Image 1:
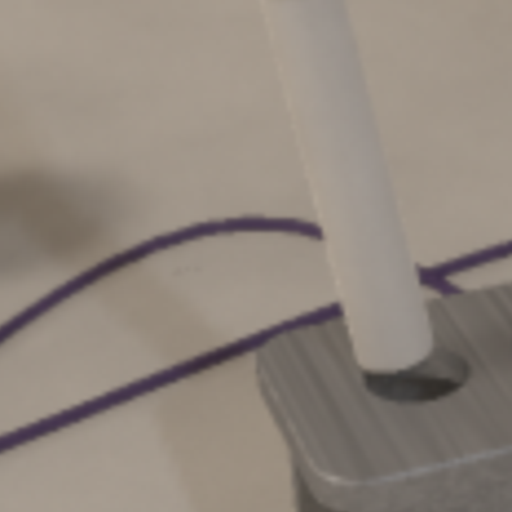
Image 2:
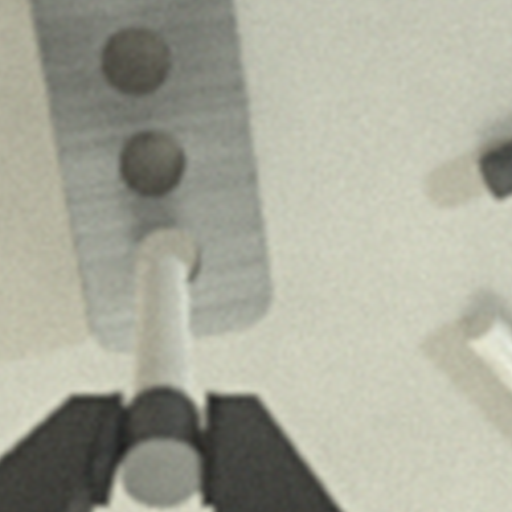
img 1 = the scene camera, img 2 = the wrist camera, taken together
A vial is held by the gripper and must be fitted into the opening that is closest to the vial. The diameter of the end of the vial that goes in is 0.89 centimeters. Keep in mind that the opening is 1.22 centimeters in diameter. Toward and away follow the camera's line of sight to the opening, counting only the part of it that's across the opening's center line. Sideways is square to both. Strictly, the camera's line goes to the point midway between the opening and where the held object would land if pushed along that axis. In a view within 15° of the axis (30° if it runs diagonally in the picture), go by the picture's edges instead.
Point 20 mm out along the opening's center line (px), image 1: [404, 216]
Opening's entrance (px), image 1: [416, 374]
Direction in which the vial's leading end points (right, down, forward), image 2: [-0.07, -0.40, 0.91]
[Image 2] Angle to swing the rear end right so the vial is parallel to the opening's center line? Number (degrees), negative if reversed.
10.3
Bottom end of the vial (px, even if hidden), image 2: [161, 273]
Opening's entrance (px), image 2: [167, 260]
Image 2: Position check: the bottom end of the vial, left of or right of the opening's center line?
Left
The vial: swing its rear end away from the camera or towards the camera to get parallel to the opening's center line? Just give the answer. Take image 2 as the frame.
Towards
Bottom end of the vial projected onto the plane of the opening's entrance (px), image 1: [398, 370]
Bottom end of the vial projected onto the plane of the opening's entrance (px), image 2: [160, 270]
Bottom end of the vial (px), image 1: [396, 355]
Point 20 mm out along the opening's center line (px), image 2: [184, 293]
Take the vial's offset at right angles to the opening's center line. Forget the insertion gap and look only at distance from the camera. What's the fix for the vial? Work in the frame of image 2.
Move it toward the camera.
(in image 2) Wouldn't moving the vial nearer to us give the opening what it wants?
Yes
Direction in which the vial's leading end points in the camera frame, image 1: [0.21, 0.91, 0.36]
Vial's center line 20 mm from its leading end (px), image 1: [354, 193]
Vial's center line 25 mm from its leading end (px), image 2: [161, 340]
